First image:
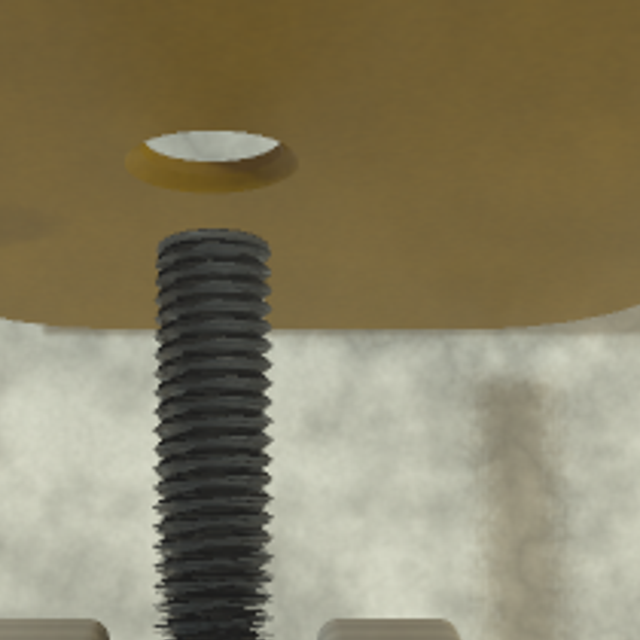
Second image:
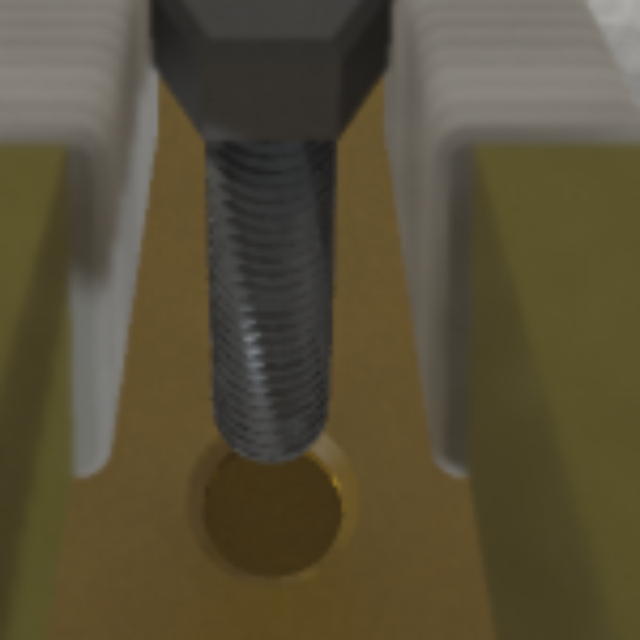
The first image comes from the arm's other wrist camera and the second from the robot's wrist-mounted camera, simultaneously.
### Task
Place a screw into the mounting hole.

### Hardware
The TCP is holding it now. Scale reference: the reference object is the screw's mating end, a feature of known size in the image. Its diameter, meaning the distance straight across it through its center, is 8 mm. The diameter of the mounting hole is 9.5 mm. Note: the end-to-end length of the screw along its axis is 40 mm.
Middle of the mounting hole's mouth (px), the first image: (211, 163)
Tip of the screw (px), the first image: (213, 245)
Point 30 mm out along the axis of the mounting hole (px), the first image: (211, 621)
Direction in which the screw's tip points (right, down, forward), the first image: [0.00, -0.97, 0.22]
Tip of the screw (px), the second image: (271, 409)
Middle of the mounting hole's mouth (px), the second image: (272, 497)
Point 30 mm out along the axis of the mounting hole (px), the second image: (272, 193)
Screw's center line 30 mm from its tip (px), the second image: (271, 93)
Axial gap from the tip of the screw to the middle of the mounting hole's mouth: 4.6 mm
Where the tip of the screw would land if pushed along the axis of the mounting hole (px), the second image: (271, 451)
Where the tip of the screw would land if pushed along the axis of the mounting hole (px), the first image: (213, 180)
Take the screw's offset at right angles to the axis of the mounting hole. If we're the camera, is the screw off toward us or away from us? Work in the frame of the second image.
away from us
